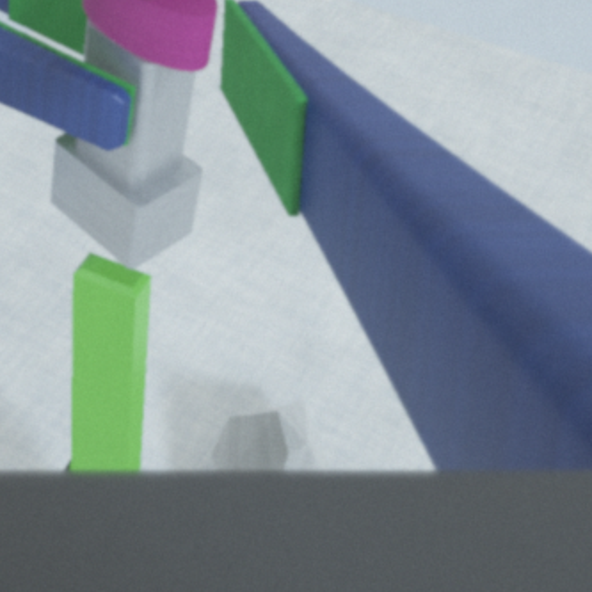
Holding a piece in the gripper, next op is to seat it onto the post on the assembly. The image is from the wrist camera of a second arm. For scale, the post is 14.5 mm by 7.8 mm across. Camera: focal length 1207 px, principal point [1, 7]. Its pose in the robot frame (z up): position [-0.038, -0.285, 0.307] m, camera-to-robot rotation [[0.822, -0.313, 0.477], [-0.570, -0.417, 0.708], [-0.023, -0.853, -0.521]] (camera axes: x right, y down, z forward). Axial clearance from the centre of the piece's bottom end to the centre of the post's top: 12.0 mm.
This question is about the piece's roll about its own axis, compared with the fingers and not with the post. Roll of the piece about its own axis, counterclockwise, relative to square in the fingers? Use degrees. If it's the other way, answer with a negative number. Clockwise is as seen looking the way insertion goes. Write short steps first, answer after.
Across its lower end, its midline runs from [79, 183] to [163, 251]
Square in the fingers, that would run from [71, 189] to [171, 245]
So it's rolled about 12° clockwise
=> -12
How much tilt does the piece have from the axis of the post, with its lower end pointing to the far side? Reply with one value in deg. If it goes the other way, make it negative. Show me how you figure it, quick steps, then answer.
If it were straight, the piece would be seen about 49° from end-on
It's seen about 47° from end-on
Its tail end leans 49 - 47 = 2° to the near side, so its lower end points to the far side
=> 2
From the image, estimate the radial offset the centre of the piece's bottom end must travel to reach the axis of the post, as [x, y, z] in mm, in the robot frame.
[-3.0, -1.5, 0.0]
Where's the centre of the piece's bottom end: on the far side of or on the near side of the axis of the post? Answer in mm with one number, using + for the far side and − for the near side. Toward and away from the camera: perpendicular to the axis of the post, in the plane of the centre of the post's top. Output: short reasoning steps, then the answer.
Lower end at [120, 216], post at [112, 270]
Gap along the axis ≈ 12.0 mm
Pushed straight on, it lands at [118, 260]
Its miss has a component of 10.5 px to the far side
Scale that way ≈ 3.36 px/mm
Offset = 10.5 / 3.36 = 3.1 mm
=> 3.1
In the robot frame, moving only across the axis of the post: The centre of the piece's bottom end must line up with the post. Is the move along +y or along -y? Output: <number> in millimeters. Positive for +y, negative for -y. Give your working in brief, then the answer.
Move right ≈ -1.3 mm, along [0.76, -0.65, 0.00]
Move to the far side ≈ -3.1 mm, along [0.65, 0.76, 0.00]
y: -1.3 × -0.65 + -3.1 × 0.76 = -1.5 mm
=> -1.5
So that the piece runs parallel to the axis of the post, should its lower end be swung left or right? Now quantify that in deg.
right, 4 degrees
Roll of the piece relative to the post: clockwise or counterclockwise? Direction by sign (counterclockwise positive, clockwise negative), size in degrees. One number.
-20
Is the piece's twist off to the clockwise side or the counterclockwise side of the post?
clockwise
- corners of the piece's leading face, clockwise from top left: [47, 201], [110, 166], [195, 232], [130, 272]
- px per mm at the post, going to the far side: 3.4
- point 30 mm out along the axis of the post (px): [116, 156]
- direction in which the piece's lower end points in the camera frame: [-0.04, 0.83, 0.56]
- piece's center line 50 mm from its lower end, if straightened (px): [127, 8]
